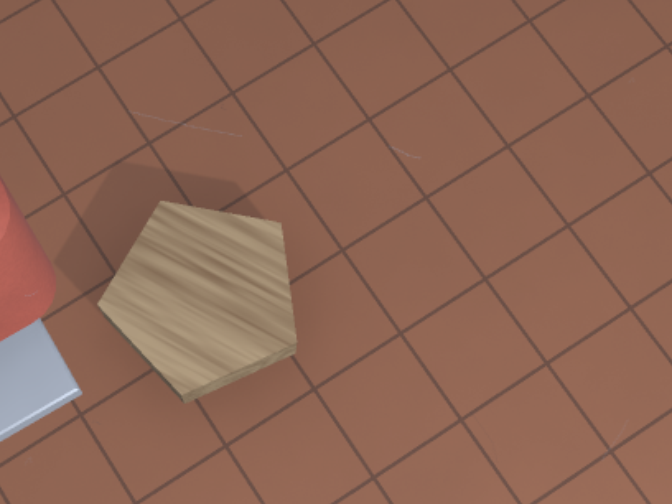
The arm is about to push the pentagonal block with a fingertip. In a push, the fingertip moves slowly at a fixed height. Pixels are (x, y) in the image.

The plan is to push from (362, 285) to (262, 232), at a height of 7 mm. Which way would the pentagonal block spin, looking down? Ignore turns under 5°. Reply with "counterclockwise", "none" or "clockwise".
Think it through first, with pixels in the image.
In the image, it goes mostly left.
The center of mass is at (204, 298).
The push's line passes above the center of mass.
Pushing left, above the center of mass, turns it counterclockwise.
Answer: counterclockwise
